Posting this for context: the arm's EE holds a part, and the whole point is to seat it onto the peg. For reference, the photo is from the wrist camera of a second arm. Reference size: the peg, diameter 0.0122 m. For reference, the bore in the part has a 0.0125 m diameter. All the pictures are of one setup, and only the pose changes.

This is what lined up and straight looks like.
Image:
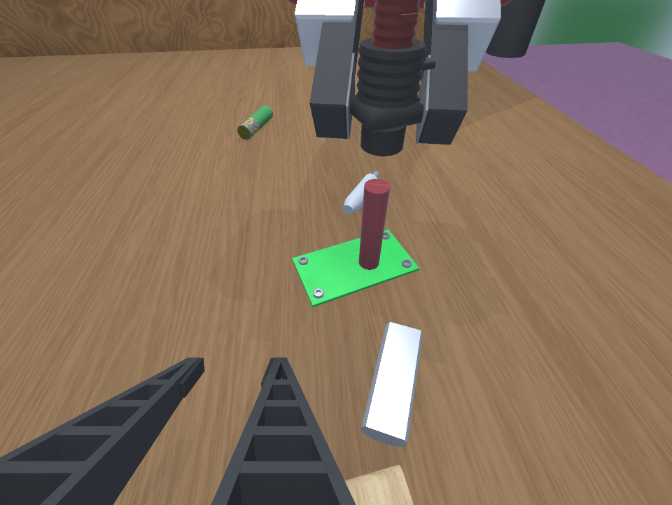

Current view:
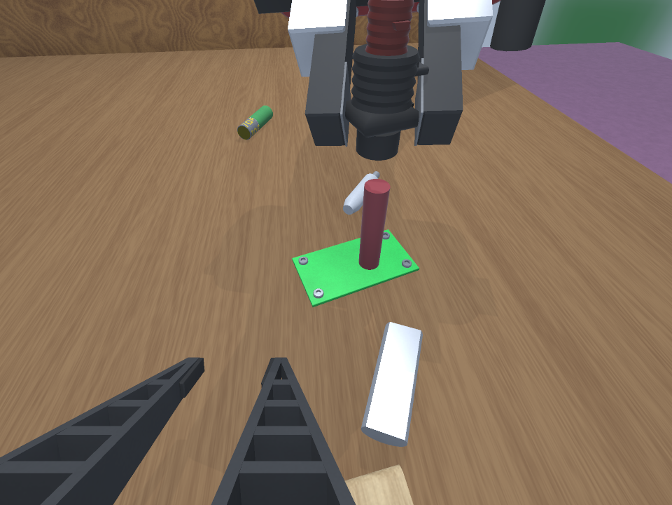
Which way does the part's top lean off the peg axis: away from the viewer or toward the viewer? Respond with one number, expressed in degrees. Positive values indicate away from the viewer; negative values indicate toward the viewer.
0

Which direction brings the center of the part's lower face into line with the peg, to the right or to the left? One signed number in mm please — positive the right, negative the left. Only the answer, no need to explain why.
1.8
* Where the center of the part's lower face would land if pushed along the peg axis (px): (373, 185)
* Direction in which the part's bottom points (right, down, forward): [0.01, 0.69, 0.72]

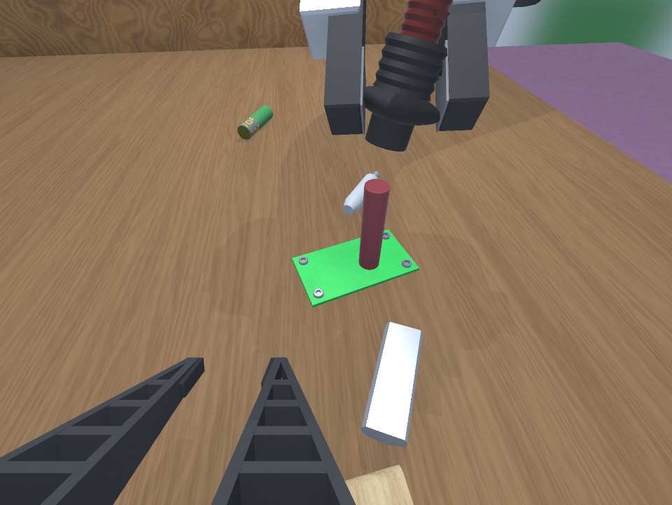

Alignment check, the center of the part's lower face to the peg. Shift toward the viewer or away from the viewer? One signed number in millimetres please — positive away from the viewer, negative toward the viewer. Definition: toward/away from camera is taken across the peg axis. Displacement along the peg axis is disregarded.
0.2

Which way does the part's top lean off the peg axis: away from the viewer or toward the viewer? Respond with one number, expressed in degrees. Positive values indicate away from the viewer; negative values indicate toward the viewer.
14

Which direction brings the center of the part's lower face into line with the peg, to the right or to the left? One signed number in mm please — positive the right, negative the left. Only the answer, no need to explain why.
-1.5
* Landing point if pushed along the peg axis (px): (380, 186)
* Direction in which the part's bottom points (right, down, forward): [-0.23, 0.81, 0.55]

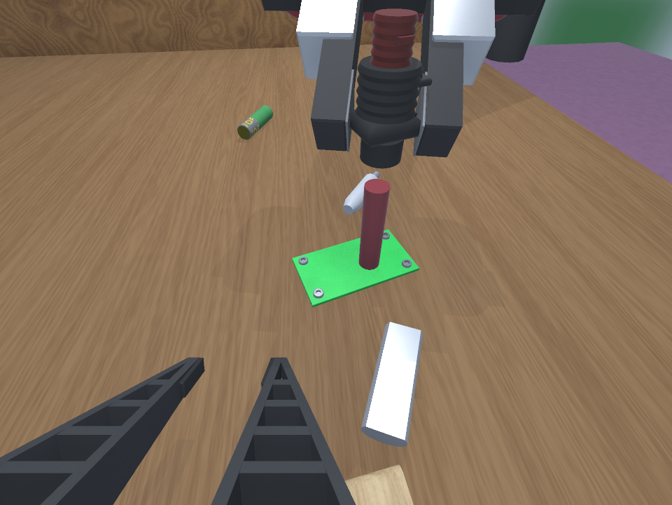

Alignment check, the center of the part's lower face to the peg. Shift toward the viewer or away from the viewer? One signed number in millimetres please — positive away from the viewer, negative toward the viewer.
-0.1

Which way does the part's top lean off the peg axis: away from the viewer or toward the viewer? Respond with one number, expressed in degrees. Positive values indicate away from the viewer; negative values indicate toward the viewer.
0

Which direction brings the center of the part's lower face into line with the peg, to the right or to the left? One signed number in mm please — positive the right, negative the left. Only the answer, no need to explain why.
0.0
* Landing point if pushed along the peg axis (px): (377, 185)
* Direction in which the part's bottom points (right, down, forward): [0.01, 0.69, 0.72]

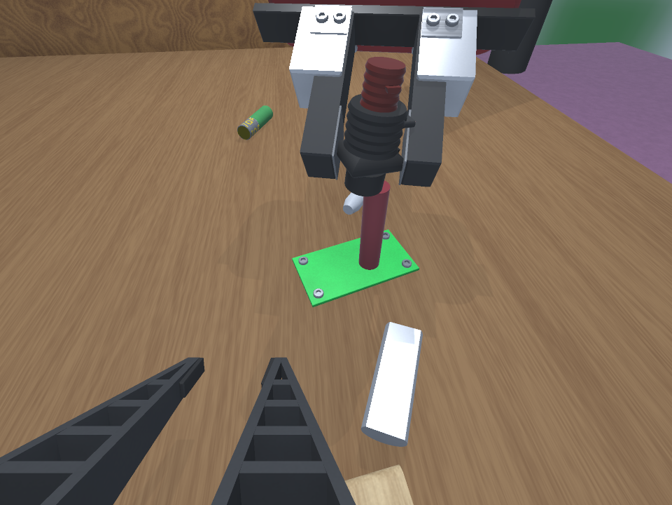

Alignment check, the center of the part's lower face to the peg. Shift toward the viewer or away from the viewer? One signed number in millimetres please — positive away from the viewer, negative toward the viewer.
1.7

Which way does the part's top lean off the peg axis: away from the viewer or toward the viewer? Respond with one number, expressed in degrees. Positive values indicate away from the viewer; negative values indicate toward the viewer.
0

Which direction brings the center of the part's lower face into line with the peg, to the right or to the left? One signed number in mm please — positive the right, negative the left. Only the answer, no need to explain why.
6.5
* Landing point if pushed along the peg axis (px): (363, 187)
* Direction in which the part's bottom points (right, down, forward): [-0.09, 0.67, 0.73]

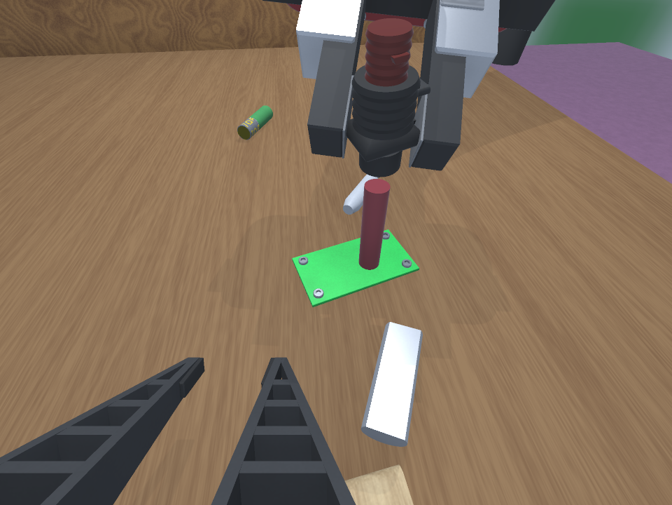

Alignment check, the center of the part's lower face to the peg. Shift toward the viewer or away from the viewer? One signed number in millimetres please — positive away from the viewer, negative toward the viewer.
2.5

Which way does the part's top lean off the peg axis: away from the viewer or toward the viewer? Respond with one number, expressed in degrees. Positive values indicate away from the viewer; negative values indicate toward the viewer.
-9

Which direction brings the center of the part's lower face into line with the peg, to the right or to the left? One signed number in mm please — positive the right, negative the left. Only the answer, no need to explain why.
0.0
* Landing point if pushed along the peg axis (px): (376, 189)
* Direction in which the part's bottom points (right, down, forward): [0.06, 0.57, 0.82]

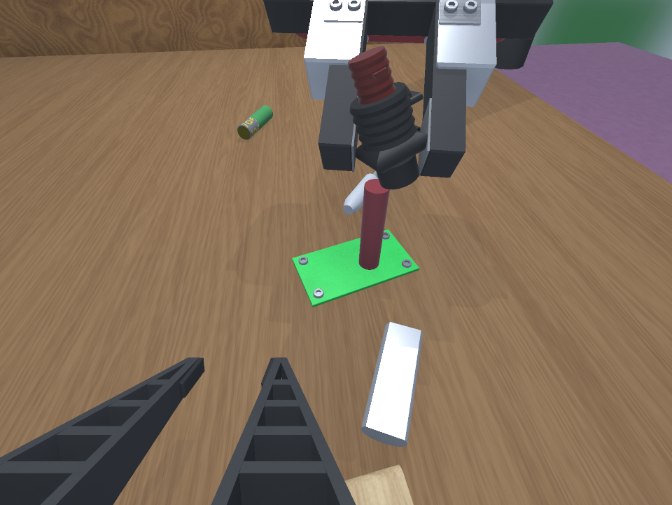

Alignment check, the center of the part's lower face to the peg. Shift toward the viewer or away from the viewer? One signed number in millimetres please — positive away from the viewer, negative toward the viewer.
0.8

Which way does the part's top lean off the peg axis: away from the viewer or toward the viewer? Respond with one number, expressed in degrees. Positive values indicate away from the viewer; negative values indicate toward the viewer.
1

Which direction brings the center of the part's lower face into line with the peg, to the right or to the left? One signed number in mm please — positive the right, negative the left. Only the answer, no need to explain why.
-9.6
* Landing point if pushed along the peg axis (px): (397, 189)
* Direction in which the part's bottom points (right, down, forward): [0.36, 0.71, 0.61]

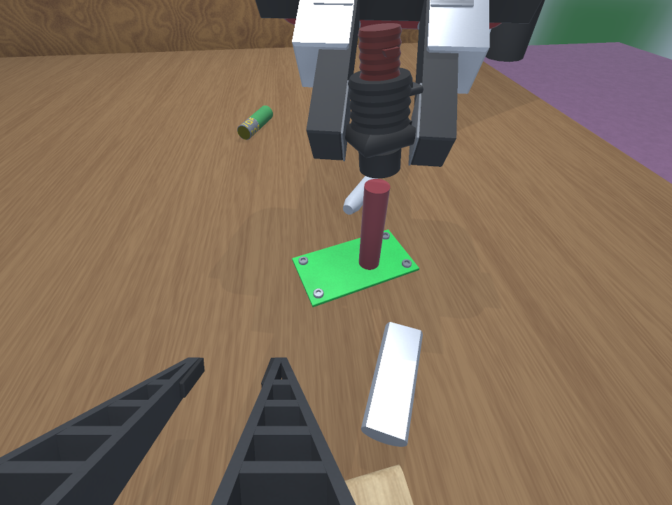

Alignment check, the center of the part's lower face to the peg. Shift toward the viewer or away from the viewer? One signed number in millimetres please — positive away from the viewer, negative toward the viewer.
2.4

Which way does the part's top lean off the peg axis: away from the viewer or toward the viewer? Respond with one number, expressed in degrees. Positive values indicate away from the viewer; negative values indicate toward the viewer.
2

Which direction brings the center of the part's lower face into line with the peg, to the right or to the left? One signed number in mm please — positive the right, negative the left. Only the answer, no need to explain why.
-0.2
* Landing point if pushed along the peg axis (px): (377, 189)
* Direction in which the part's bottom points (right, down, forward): [0.10, 0.72, 0.69]
